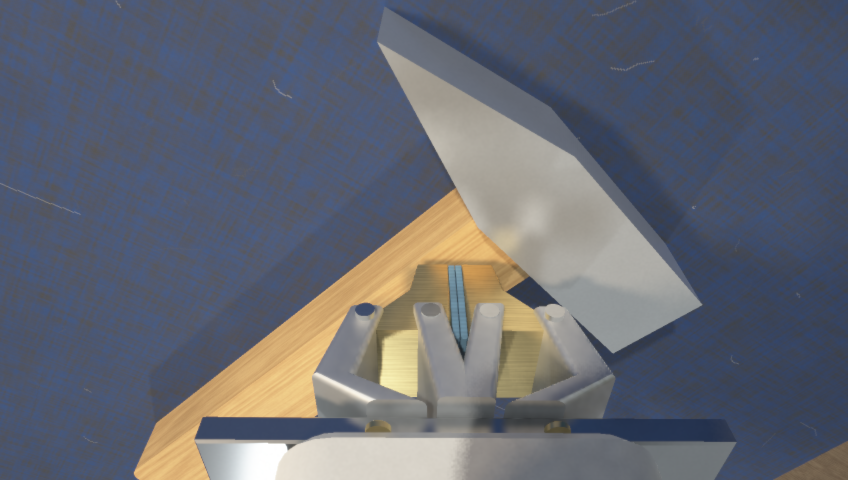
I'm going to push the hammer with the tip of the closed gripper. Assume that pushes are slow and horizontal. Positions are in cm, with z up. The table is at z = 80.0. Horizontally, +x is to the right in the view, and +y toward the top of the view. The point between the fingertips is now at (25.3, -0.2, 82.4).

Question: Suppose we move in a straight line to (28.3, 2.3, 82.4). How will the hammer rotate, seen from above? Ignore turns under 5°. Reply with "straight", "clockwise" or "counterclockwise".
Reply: straight

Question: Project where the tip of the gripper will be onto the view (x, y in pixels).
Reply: (574, 223)

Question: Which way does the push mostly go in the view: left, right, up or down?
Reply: right

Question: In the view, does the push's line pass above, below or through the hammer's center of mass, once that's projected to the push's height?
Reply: Through it

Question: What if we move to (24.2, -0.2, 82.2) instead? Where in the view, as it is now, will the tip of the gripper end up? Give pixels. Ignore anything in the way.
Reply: (411, 294)

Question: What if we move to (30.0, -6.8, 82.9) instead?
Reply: (587, 453)
